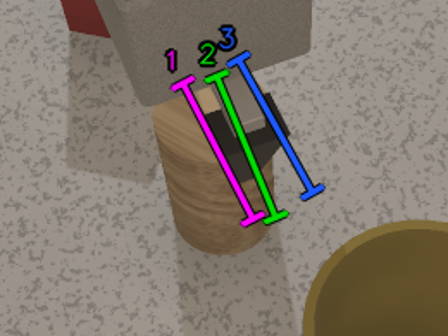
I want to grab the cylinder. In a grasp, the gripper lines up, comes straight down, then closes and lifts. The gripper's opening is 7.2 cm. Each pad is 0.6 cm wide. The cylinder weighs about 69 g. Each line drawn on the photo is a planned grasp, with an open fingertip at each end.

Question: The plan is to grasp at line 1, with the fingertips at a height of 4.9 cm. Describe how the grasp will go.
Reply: It's held firmly, and lifts cleanly.
